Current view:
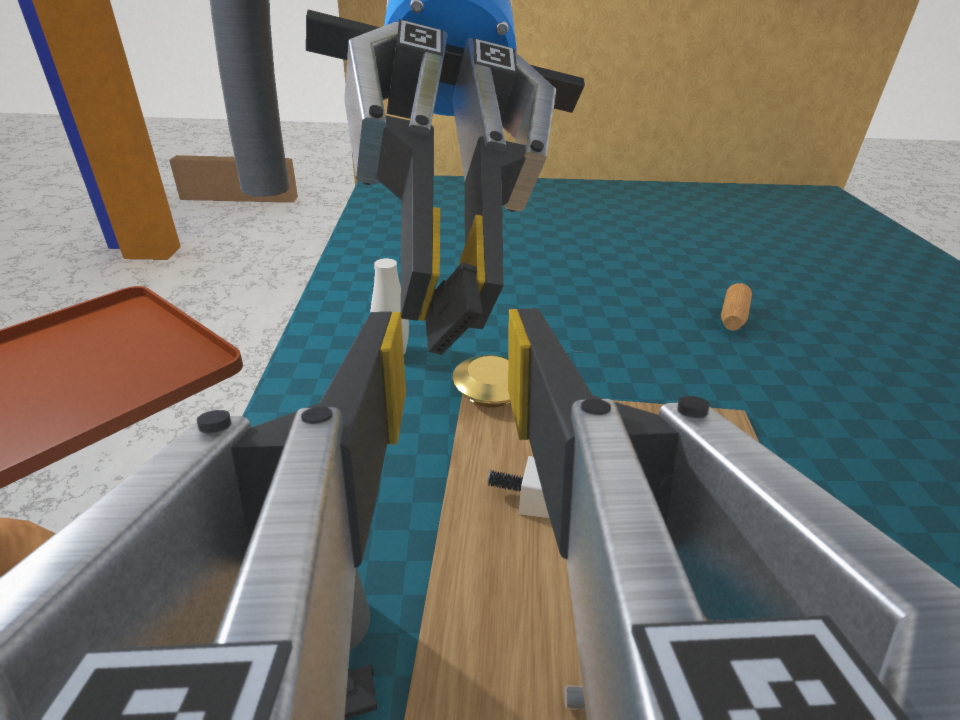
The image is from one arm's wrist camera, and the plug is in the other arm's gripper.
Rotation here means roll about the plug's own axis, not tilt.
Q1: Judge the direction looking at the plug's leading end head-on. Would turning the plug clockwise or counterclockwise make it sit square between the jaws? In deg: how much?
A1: Counterclockwise, 18°
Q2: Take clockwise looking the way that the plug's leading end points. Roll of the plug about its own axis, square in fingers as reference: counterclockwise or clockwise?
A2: Counterclockwise
